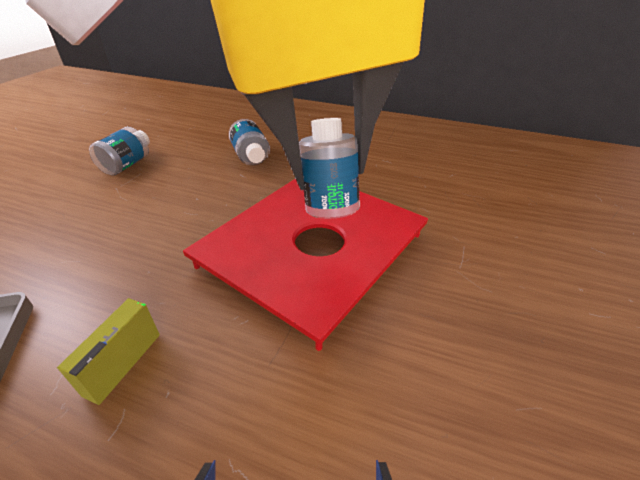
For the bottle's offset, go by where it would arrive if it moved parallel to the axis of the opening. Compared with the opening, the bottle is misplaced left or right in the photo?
Right
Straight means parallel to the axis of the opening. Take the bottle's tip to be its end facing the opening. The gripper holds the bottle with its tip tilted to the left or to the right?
The tip is tilted to the right.
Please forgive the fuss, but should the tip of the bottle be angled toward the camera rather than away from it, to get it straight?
No
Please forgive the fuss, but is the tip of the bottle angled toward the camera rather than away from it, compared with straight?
Yes
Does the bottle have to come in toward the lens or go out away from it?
out
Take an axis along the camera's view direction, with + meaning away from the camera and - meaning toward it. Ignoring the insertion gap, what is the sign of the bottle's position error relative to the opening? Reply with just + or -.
-
